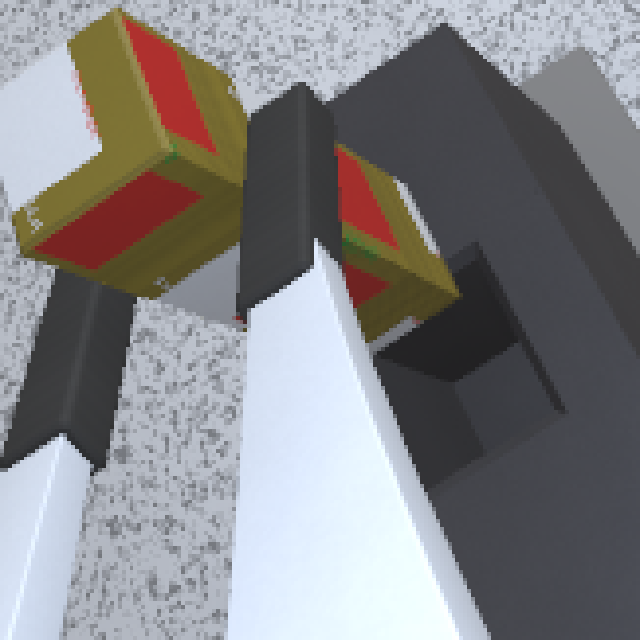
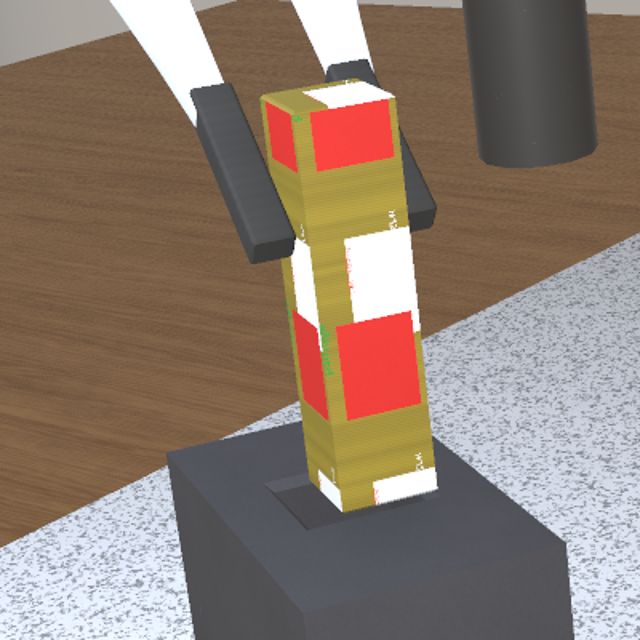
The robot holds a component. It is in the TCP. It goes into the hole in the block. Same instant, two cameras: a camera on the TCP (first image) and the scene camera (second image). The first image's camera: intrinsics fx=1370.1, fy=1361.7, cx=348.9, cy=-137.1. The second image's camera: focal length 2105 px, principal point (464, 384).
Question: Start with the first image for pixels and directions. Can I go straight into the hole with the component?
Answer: Not yet. Shift the component 10.5 mm toward the bottom of the picture and 12.8 mm nearer to the camera. Then push it straight in.
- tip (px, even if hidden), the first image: (380, 275)
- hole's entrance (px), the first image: (440, 374)
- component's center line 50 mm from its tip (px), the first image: (223, 199)
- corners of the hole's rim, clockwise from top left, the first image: (339, 342), (471, 256), (551, 408), (407, 499)
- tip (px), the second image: (373, 486)
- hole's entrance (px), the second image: (350, 489)
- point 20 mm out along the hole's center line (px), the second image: (339, 405)
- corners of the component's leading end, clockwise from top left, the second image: (314, 482), (399, 461), (433, 491), (344, 513)
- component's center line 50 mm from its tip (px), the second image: (346, 261)
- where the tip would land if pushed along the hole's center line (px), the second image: (376, 515)
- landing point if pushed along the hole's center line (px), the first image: (397, 283)

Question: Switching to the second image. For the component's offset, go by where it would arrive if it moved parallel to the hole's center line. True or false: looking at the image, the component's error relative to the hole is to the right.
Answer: True

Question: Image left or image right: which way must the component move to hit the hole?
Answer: Image left
